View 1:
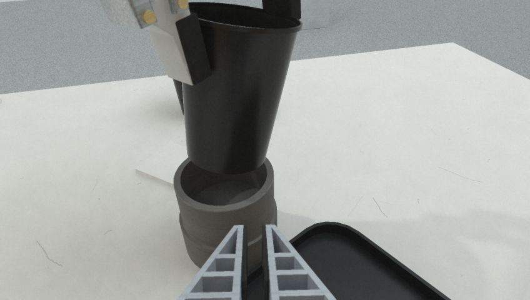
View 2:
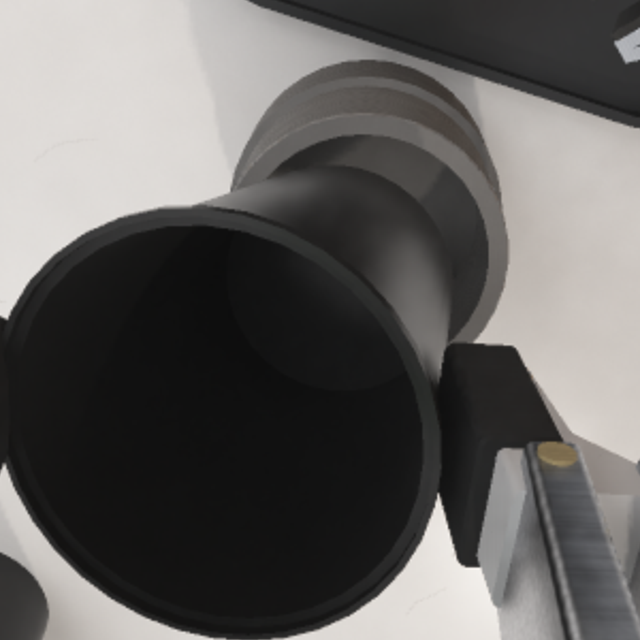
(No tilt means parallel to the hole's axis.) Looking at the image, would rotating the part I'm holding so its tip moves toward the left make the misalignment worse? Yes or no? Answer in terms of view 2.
No
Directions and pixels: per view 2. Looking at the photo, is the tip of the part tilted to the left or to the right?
To the right.
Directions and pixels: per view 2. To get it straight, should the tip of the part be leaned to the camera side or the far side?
Lean it 3° to the camera side.
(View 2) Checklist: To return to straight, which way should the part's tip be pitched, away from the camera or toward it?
The tip should be pitched 3° toward the camera.
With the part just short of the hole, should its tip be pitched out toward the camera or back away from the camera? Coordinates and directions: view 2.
Out toward the camera
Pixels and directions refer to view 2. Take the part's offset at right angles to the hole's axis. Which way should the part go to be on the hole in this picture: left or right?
right
